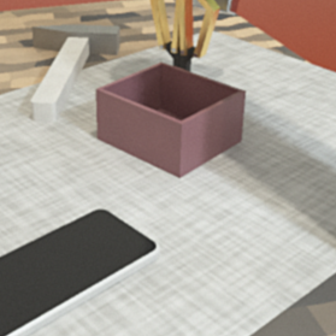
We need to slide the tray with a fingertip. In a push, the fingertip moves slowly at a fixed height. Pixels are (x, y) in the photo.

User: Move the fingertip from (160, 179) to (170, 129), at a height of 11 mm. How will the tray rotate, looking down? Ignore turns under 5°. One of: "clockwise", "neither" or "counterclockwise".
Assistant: counterclockwise
